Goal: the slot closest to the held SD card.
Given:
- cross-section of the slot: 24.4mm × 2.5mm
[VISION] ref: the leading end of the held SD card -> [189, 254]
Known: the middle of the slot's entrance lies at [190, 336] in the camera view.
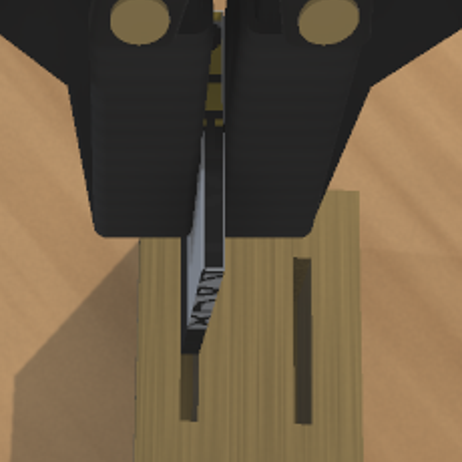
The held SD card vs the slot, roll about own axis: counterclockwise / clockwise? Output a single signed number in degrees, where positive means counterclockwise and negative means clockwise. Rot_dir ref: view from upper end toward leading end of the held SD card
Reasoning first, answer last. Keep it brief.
Across its leading end, its midline runs from [180, 254] to [198, 254]
Matched to the slot, that would run from [180, 254] to [198, 255]
So it's rolled about 2° counterclockwise
Answer: +2

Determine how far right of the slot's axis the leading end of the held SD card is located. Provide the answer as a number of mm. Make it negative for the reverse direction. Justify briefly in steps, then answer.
Leading end at [189, 254], slot at [190, 336]
Gap along the axis ≈ 20.7 mm
Pushed straight in, it lands at [179, 331]
Its miss has a component of 11.1 px left
Scale that way ≈ 7.33 px/mm
Offset = 11.1 / 7.33 = 1.5 mm
Answer: -1.5

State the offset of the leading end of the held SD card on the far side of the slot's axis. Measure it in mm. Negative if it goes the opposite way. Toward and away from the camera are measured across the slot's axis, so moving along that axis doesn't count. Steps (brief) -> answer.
Leading end at [189, 254], slot at [190, 336]
Gap along the axis ≈ 20.7 mm
Pushed straight in, it lands at [179, 331]
Its miss has a component of 3.6 px away from the camera
Scale that way ≈ 6.81 px/mm
Offset = 3.6 / 6.81 = 0.5 mm
Answer: +0.5

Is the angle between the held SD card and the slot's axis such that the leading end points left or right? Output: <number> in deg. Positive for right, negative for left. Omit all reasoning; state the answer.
-1

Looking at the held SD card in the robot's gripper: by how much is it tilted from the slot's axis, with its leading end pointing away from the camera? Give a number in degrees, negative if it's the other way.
+11

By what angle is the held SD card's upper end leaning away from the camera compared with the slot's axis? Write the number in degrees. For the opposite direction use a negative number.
-11
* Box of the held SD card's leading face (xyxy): [180, 154, 198, 355]
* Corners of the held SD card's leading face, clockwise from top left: [180, 154], [198, 154], [198, 355], [181, 355]
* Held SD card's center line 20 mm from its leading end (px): [202, 190]
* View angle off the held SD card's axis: 19°
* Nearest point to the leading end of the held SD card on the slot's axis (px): [201, 260]
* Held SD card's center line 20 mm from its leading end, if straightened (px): [202, 155]
